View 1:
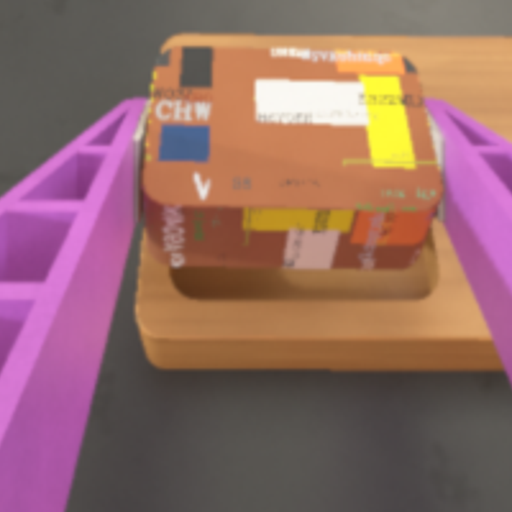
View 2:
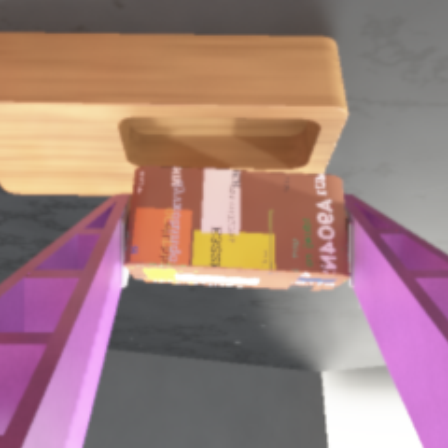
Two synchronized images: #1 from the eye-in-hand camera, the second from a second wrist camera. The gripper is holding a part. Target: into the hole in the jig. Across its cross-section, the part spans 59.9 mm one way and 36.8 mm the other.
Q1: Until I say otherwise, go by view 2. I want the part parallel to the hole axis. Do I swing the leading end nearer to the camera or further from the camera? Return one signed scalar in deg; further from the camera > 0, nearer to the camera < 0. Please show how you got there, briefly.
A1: Leading end at [235, 186]
20 mm back along its center line: [234, 258]
If it were straight, that would be at [237, 257]
The difference has a component of 1.7 px further from the camera
At about 0.92 px/mm, that's 1.7 / 0.92 = 1.8 mm
Its tail end leans asin(1.8 / 20) = 5° that way, so its leading end points nearer to the camera
So: 5
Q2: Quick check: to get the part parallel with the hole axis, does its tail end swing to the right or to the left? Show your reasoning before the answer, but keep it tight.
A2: Leading end at [235, 186]
20 mm back along its center line: [234, 258]
If it were straight, that would be at [237, 257]
The difference has a component of 2.7 px to the left
At about 3.5 px/mm, that's 2.7 / 3.5 = 0.8 mm
Its tail end leans asin(0.8 / 20) = 2° that way, so its leading end points to the right
So: Right
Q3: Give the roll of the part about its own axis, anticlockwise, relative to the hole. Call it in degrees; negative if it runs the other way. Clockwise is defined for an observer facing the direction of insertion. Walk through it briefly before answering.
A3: Across its leading end, its midline runs from [139, 181] to [333, 191]
Matched to the hole, that would run from [139, 181] to [333, 191]
So it's rolled about 0°
So: 0
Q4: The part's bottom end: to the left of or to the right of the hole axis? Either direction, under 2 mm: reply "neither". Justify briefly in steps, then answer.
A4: Leading end at [235, 186], hole at [218, 145]
Gap along the axis ≈ 13.2 mm
Pushed straight in, it lands at [234, 146]
Its miss has a component of 16.6 px to the right
Scale that way ≈ 3.09 px/mm
Offset = 16.6 / 3.09 = 5.4 mm
So: Right
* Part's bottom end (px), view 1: [281, 182]
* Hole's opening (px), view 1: [300, 207]
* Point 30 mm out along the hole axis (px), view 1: [309, 150]
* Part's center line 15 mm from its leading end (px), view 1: [286, 146]
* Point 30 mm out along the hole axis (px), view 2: [218, 244]
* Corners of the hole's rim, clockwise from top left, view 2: [114, 116], [324, 119], [306, 170], [128, 167]
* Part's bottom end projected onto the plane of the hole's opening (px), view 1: [278, 206]
